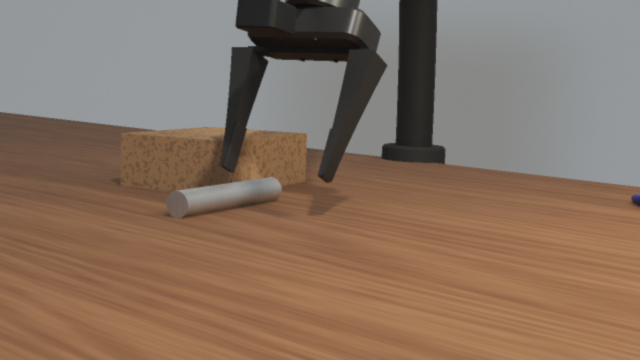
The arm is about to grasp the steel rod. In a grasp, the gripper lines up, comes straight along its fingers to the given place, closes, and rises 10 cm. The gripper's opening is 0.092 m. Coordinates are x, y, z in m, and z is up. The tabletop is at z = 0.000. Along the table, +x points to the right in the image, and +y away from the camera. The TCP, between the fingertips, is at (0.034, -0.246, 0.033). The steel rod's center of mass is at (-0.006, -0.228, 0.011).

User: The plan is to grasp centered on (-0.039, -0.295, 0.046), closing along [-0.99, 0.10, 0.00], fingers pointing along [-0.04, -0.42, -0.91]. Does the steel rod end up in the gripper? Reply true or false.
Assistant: false
